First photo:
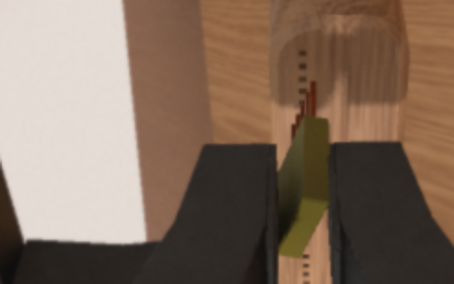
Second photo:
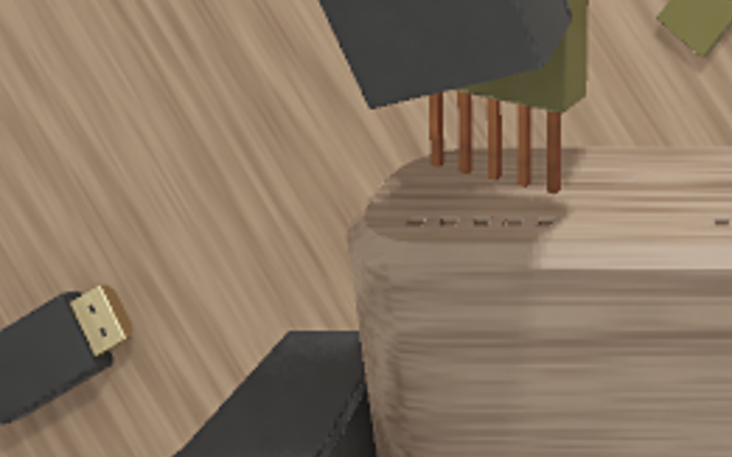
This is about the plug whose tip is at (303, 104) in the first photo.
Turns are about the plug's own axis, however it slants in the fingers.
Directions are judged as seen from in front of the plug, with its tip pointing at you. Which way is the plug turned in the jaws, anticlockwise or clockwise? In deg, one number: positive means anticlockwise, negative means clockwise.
+16.9
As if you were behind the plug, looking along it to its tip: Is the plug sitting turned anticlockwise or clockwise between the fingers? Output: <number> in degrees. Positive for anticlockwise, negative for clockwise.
-16.9
